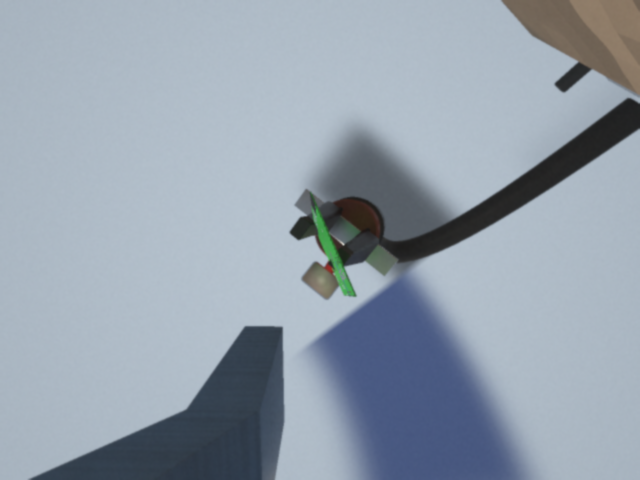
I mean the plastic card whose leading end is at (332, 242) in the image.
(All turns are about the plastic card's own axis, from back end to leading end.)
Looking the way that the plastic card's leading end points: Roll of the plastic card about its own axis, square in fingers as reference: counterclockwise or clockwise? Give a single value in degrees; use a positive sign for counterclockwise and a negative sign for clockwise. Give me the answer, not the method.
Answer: +28

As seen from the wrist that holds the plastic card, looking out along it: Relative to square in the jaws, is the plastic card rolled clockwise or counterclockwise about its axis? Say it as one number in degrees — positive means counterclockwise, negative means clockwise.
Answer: +28

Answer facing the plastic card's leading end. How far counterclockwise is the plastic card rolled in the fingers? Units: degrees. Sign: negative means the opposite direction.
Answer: -28

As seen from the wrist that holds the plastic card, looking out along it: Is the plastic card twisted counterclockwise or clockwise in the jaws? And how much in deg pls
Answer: counterclockwise, 28 deg
